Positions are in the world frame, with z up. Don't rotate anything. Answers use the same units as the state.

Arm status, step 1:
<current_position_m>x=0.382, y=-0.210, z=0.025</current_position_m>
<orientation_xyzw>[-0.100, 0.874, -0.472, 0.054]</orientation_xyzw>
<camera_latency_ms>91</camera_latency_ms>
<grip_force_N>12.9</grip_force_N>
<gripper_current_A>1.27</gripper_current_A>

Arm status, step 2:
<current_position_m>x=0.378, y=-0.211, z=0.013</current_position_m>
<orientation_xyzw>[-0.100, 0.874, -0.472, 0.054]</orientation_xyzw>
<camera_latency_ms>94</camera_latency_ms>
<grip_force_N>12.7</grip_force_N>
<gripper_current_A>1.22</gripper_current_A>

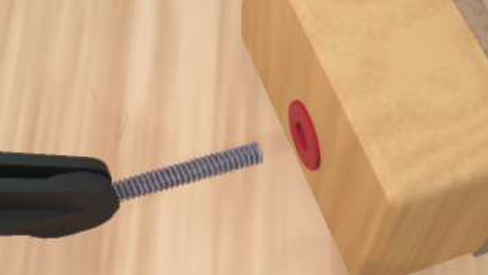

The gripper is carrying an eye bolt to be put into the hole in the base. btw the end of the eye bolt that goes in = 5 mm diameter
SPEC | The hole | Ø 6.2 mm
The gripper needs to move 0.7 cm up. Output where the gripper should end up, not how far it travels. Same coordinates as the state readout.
x=0.378, y=-0.211, z=0.020
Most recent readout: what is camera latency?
94 ms
